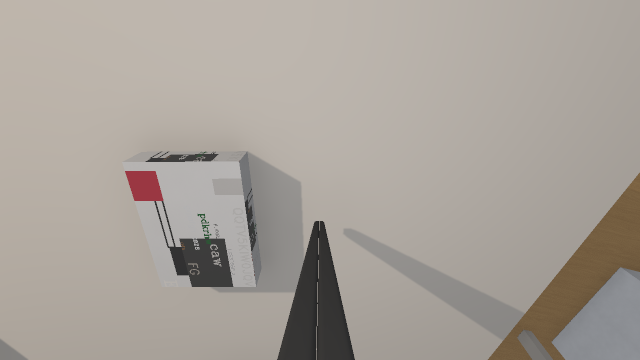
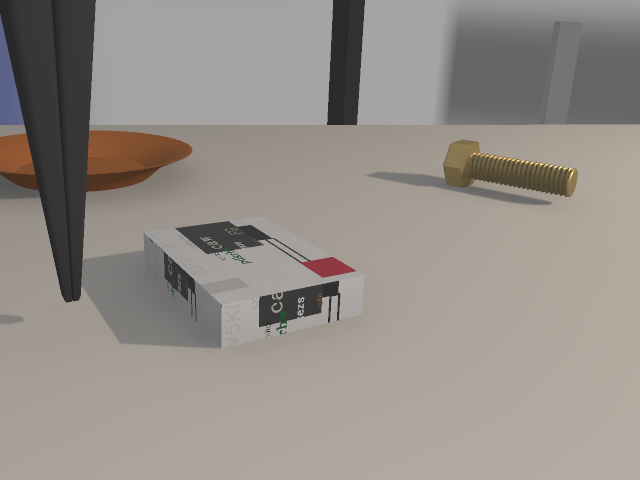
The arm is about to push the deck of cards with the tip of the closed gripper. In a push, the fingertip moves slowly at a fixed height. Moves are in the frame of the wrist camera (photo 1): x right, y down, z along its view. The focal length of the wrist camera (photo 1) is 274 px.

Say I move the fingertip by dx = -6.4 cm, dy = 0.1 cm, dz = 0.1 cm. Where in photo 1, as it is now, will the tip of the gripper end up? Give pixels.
(211, 224)

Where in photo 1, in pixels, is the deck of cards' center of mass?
(202, 223)

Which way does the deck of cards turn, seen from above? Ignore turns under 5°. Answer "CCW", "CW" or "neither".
neither

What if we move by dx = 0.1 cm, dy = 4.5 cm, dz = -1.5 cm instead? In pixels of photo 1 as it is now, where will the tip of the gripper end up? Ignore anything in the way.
(320, 312)

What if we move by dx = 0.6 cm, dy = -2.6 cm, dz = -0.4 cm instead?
(329, 180)

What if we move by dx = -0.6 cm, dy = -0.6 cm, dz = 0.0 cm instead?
(309, 213)
